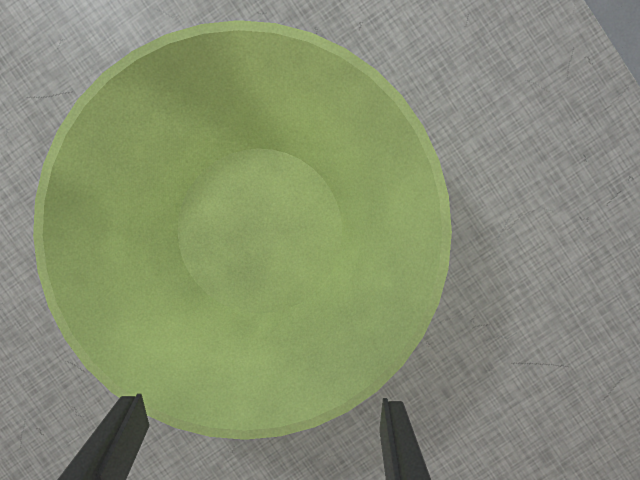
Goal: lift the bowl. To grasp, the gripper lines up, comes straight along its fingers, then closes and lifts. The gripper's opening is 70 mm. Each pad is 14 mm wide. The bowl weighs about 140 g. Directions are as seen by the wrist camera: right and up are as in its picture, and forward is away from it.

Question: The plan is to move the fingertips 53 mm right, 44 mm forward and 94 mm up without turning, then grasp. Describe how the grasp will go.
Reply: It swings in the fingers, since they grip too far from its center of mass.
